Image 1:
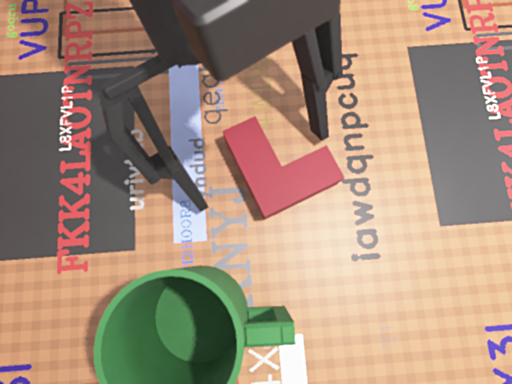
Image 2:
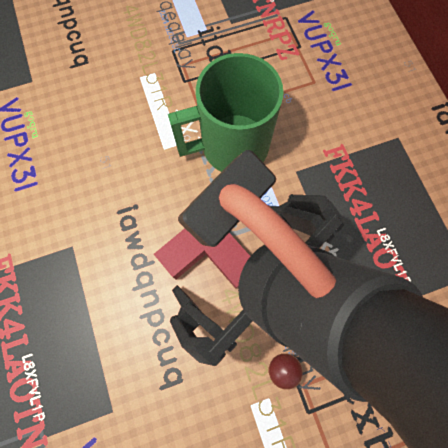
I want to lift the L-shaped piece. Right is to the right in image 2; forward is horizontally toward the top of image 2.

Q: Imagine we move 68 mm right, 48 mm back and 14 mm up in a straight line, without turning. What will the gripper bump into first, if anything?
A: Nothing
